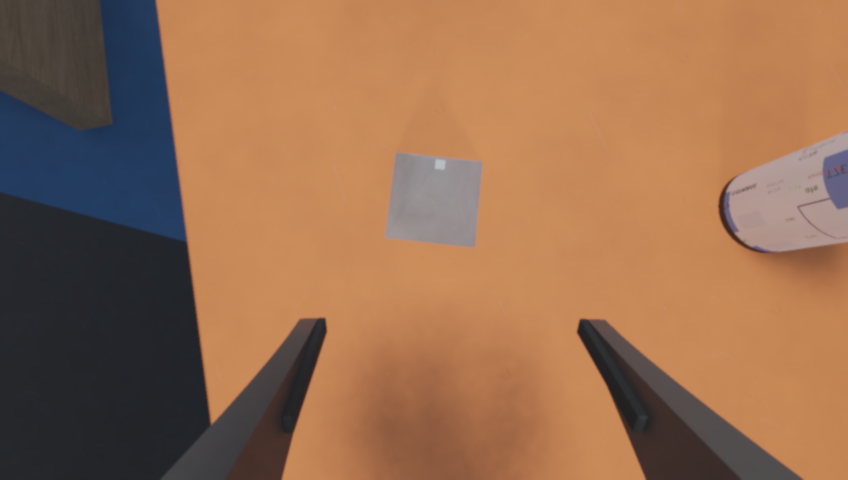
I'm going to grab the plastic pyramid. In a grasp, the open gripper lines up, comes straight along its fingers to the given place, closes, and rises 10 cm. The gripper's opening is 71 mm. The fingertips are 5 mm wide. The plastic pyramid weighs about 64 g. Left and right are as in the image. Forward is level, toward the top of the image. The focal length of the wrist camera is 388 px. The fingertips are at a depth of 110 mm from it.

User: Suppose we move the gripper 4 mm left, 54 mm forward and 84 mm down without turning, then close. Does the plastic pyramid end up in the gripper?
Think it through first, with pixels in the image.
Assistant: Open fingertips: [360, 209] and [496, 210]
Their height above the table: 41 mm
Way in: clear.
Between the pads: nothing. They close 4 mm short of it.
Answer: No.
